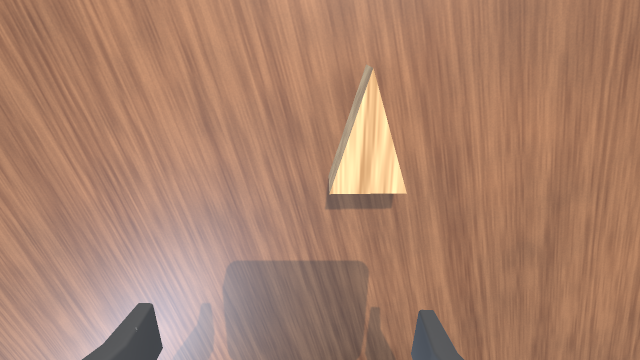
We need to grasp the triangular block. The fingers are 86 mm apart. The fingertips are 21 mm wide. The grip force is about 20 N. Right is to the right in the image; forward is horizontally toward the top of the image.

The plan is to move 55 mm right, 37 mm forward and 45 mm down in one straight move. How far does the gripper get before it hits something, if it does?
All the way

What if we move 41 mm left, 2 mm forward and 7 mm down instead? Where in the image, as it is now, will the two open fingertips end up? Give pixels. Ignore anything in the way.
(51, 306) and (293, 312)

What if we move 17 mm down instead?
(179, 291) and (403, 296)

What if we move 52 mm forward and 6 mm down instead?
(133, 177) and (429, 184)

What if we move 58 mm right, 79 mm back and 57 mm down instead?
(326, 350) and (472, 353)

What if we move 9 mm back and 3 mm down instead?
(167, 338) and (409, 344)
